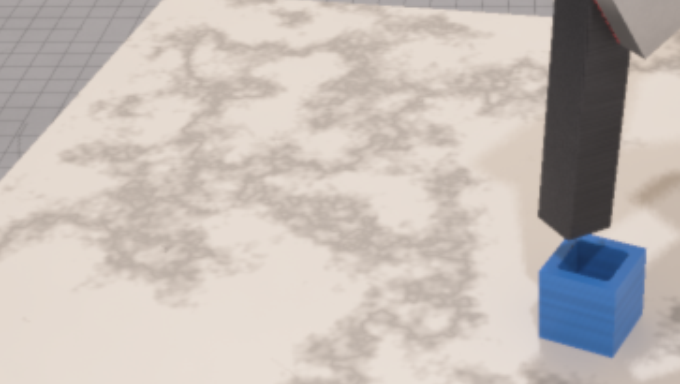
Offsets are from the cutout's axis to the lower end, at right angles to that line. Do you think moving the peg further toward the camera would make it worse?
No
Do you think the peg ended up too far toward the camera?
No
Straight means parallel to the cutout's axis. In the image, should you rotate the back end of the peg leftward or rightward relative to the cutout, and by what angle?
Leftward, 4°
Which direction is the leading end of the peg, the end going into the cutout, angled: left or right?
left
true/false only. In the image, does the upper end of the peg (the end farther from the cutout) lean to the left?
false
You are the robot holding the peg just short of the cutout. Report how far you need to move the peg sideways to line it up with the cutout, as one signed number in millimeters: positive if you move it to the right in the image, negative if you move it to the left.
+4.3 mm
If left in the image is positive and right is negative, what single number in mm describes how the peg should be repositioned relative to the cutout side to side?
-4.3 mm
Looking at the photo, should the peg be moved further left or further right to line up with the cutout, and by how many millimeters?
Further right, 4.3 mm
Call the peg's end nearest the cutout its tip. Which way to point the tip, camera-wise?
Away from the camera.
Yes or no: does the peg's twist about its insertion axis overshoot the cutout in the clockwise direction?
Yes
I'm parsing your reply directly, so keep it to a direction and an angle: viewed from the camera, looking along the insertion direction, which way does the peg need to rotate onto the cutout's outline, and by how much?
counterclockwise 31°
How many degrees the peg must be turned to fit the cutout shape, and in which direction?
31° counterclockwise
